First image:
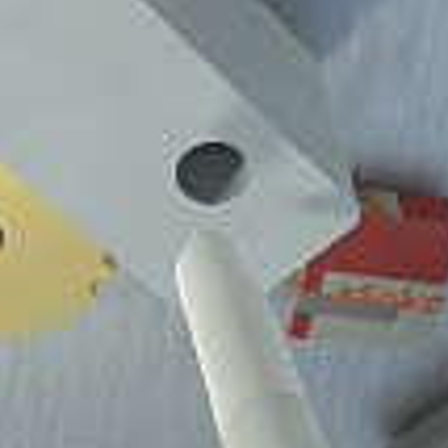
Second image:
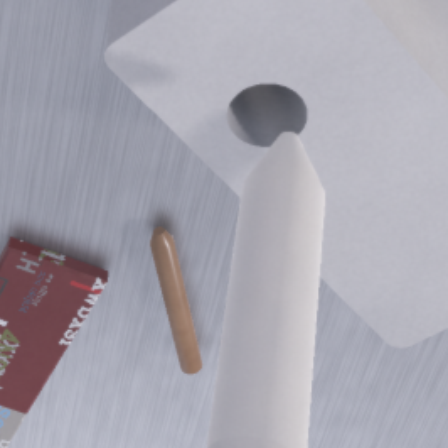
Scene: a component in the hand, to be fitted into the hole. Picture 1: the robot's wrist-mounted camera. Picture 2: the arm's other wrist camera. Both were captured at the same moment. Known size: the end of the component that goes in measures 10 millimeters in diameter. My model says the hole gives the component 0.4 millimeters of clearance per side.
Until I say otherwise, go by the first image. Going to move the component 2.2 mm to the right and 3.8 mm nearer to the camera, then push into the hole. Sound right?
No. Tilt the component's back end 7° to the left and 8° further from the camera, pivoting on its tip. Then make that move, and push it straight in.
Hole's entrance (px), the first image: (212, 173)
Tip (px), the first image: (202, 236)
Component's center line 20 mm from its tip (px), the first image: (228, 311)
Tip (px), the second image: (288, 138)
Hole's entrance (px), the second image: (267, 115)
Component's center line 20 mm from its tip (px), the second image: (275, 267)
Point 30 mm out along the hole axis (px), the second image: (279, 279)
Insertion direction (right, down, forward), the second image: [0.07, -0.55, 0.83]
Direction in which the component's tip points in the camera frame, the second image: [0.19, -0.66, 0.73]
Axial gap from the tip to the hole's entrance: 9.4 mm
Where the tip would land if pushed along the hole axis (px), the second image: (284, 93)
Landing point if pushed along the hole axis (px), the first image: (199, 196)
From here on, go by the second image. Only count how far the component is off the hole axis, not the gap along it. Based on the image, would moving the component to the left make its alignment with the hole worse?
No
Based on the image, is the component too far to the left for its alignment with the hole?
No
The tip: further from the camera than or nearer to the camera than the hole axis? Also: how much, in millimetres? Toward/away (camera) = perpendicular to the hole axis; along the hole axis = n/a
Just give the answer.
3.5 mm nearer
